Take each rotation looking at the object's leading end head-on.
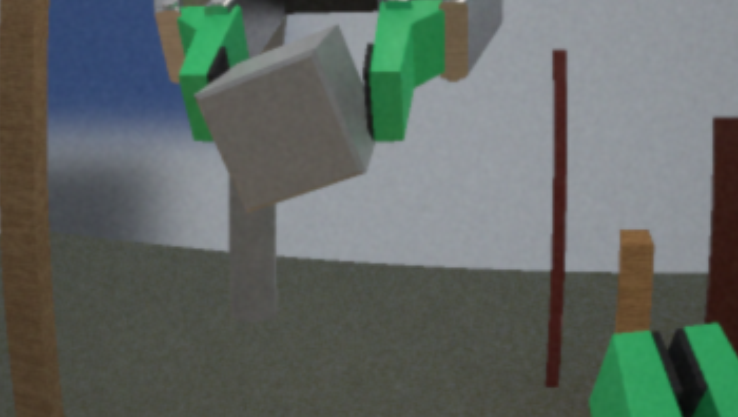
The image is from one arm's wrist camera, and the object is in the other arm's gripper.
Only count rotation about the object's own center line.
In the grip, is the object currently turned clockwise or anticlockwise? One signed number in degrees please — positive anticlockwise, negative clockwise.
20
